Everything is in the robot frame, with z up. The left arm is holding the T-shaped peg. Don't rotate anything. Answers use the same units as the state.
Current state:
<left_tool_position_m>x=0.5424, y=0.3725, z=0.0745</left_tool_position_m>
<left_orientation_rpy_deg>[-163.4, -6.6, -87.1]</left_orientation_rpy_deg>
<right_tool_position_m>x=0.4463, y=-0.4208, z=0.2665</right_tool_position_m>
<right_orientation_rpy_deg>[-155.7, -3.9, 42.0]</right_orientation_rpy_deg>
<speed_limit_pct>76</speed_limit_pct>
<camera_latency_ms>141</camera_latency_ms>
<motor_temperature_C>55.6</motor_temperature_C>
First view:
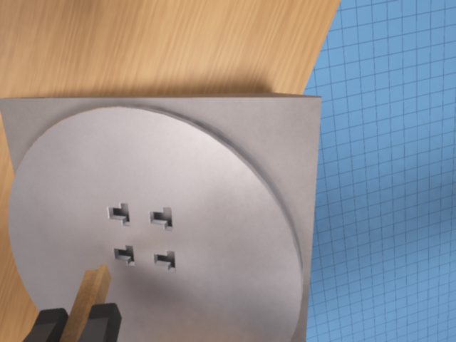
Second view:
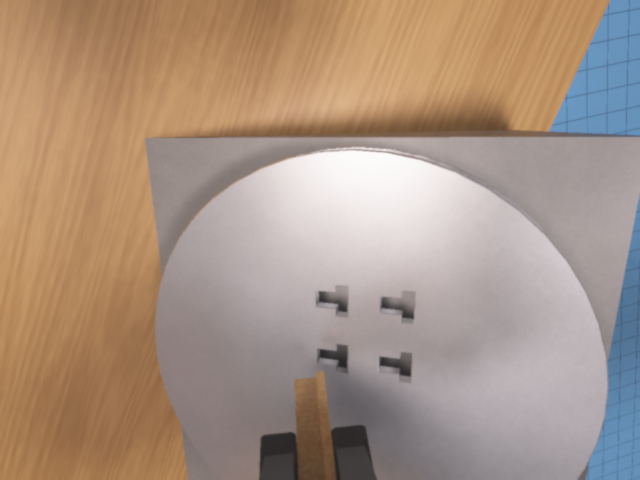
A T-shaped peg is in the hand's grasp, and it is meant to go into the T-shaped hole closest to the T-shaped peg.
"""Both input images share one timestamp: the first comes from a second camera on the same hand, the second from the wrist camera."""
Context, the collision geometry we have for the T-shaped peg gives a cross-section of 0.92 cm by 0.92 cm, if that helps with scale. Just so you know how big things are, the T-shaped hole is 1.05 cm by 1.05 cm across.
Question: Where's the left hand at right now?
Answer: x=0.5424, y=0.3725, z=0.0745
